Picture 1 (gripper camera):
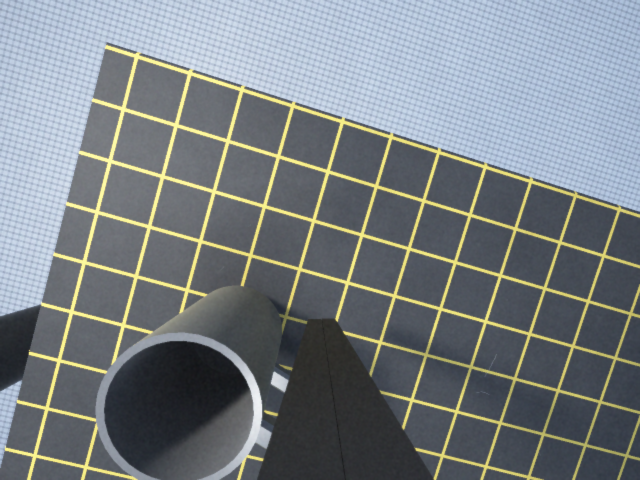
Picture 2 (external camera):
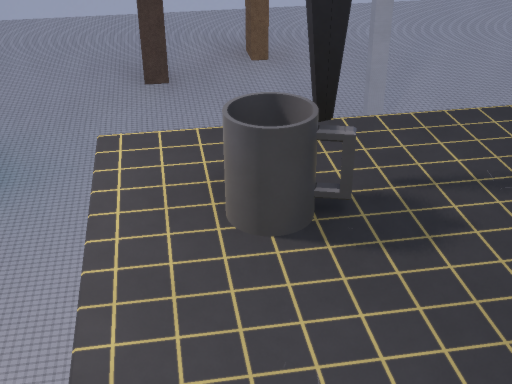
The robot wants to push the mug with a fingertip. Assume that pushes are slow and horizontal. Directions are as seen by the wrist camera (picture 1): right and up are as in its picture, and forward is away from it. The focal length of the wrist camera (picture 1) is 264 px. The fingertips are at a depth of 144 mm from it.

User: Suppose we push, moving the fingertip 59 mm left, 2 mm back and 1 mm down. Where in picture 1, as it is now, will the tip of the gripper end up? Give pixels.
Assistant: [210, 326]

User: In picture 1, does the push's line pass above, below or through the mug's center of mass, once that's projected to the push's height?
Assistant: Above it

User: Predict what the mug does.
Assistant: It slides, and turns counterclockwise by about 35° (seen from above).
